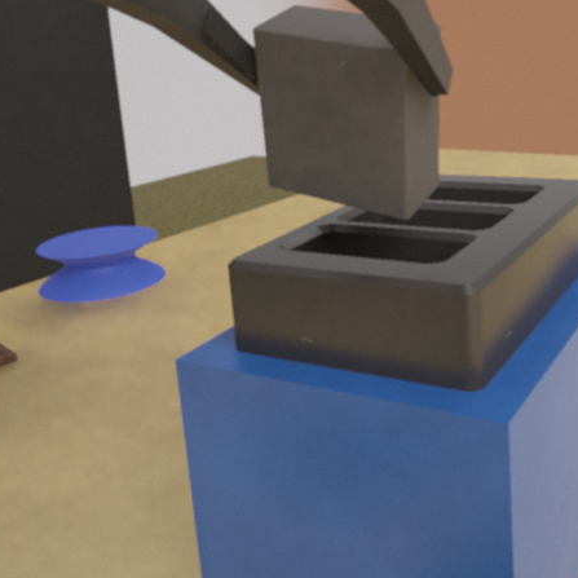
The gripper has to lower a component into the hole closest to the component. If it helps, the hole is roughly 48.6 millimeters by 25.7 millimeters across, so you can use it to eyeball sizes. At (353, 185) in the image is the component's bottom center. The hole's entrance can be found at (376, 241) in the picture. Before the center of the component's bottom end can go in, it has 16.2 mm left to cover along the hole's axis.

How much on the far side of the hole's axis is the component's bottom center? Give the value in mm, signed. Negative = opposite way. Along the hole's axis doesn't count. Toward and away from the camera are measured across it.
3
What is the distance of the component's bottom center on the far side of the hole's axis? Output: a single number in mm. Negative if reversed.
3
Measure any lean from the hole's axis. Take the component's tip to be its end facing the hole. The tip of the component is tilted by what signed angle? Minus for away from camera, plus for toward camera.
-18°
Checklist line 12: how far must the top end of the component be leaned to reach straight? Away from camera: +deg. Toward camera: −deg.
18°
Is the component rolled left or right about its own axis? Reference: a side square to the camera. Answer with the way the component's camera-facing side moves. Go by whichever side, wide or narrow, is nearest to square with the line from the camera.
Left
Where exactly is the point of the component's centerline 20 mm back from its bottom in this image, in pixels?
(350, 121)
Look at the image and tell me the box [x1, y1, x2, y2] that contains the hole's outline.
[280, 224, 473, 262]
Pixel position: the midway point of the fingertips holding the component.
(353, 86)
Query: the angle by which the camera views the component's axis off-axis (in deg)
60°
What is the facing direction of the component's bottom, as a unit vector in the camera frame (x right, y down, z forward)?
[0.04, 0.87, 0.50]
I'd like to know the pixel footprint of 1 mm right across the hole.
3.5
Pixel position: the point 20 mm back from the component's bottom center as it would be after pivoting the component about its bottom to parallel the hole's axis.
(348, 115)
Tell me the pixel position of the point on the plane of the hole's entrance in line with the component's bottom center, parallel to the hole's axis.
(356, 240)
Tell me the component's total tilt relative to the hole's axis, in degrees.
18°
